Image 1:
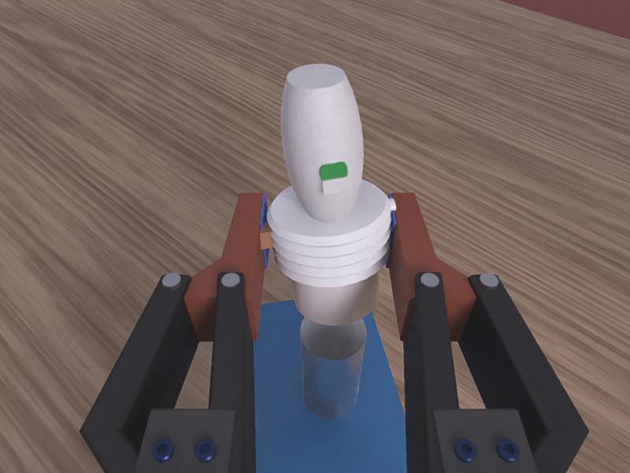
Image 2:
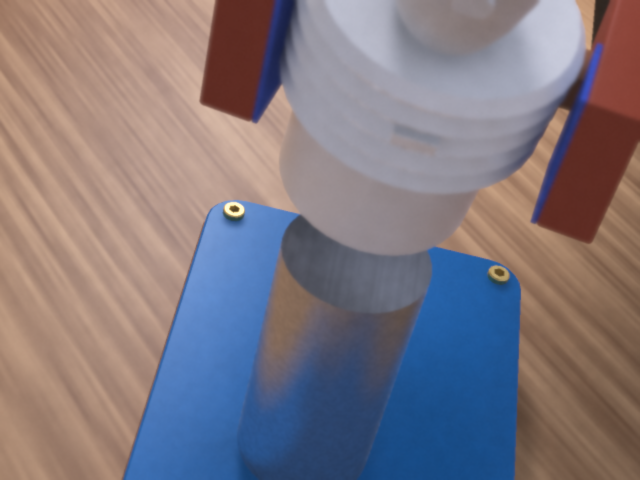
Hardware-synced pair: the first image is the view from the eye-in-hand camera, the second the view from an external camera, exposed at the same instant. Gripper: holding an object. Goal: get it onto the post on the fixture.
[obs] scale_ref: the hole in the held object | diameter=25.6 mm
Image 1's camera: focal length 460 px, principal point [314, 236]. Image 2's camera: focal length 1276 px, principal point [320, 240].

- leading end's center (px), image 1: [336, 294]
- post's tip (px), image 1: [333, 330]
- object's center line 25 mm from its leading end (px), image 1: [330, 236]
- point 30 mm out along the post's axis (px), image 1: [335, 278]
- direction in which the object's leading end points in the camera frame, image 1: [0.10, 0.81, 0.58]
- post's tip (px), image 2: [357, 256]
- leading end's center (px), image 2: [375, 174]
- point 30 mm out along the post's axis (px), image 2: [400, 109]
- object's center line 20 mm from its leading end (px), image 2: [412, 86]
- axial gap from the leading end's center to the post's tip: 19 mm
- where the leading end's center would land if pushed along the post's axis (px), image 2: [349, 263]
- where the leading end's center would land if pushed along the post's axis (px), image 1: [334, 325]
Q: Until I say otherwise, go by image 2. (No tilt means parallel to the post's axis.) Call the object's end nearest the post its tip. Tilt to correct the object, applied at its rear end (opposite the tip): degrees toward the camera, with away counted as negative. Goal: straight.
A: -10°
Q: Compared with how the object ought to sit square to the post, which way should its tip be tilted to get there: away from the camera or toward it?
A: Toward it
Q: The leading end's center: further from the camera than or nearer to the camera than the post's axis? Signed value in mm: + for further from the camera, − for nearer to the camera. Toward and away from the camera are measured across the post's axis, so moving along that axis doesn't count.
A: -2
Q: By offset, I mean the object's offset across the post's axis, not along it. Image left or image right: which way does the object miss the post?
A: Image left
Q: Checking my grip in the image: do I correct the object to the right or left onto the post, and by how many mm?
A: Right, 1 mm
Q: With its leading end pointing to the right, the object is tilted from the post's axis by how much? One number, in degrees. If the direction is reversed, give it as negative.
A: -5
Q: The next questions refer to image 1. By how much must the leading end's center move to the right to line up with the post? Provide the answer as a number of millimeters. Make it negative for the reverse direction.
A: 0
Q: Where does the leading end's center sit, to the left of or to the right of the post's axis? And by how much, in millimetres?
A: 0 mm
